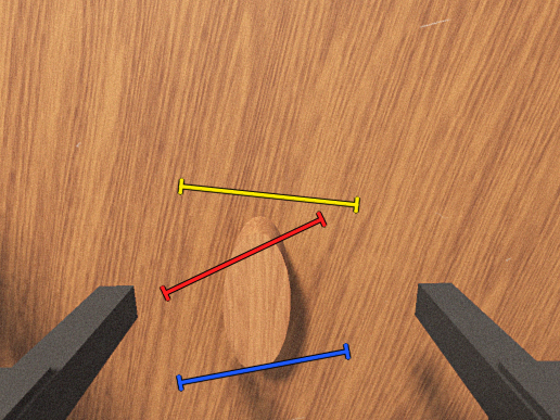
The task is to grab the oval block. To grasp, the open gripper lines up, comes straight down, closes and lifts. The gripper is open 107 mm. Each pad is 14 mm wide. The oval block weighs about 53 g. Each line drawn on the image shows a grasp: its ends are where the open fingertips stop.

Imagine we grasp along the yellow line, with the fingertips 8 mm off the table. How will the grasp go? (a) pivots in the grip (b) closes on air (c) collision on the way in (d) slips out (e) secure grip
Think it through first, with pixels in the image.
Open fingertips: (181, 186) and (356, 204)
Way in: clear.
Between the pads: nothing. They close 9 mm to the side of it.
Answer: b
